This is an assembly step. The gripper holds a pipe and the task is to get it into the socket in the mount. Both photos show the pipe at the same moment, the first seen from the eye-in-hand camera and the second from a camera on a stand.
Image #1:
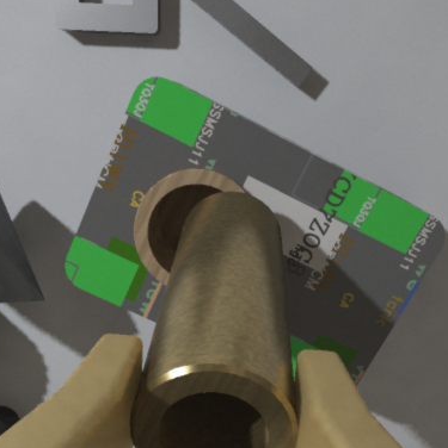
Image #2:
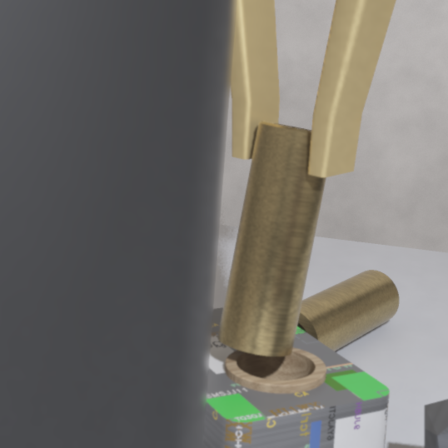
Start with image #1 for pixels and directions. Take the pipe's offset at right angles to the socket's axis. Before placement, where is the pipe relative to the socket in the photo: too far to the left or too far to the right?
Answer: It's too far to the right.
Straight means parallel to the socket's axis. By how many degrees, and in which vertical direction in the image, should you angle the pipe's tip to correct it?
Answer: 11° down
